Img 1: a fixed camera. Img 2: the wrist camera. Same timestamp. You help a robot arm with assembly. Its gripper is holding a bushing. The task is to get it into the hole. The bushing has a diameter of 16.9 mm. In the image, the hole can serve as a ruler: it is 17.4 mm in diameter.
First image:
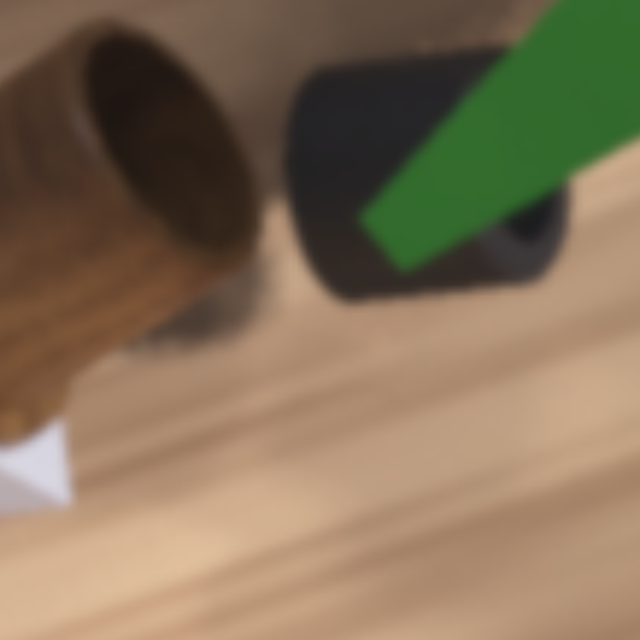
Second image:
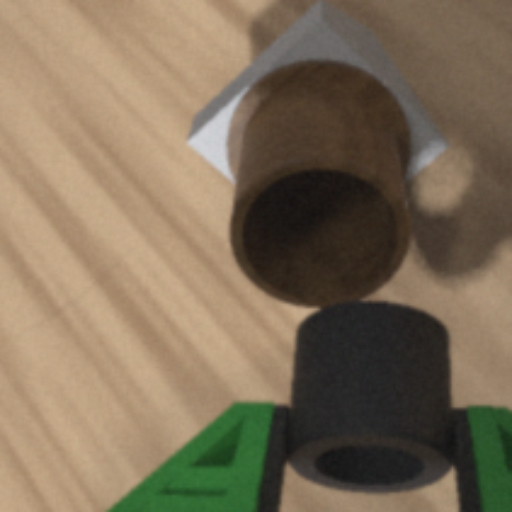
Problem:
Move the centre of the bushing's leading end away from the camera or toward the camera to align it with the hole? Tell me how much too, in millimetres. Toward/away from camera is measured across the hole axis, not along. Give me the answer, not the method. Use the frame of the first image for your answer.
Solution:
Toward, 5.9 mm
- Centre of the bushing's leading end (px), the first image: (341, 184)
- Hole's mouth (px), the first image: (169, 141)
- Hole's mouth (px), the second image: (320, 237)
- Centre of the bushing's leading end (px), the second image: (372, 339)
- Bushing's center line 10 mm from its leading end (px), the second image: (370, 427)
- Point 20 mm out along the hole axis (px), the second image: (322, 356)
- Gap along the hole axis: 6.3 mm
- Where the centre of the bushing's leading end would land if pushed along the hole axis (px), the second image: (369, 304)
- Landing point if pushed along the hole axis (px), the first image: (274, 228)
